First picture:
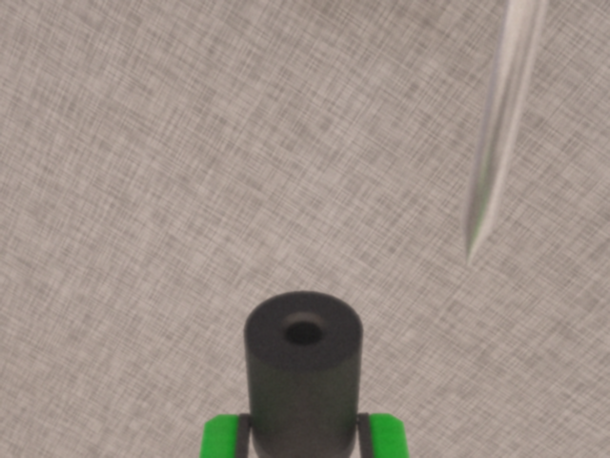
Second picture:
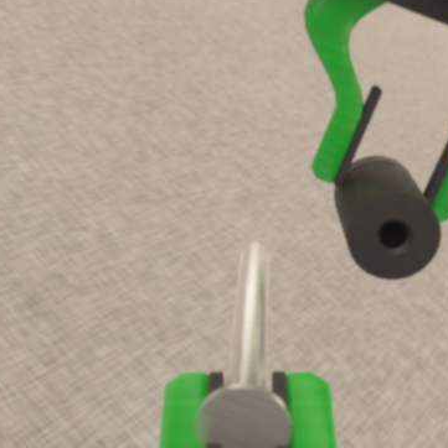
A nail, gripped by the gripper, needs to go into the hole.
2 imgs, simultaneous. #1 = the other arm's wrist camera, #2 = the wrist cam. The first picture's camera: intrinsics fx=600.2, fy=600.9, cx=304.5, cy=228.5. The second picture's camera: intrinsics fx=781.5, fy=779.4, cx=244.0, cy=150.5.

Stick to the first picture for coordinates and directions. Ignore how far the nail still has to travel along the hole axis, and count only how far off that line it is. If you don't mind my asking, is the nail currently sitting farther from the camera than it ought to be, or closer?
farther
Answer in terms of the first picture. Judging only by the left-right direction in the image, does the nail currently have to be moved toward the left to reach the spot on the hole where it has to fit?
Yes
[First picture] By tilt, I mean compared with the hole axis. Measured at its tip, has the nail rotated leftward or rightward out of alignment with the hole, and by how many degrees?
Leftward, 2°
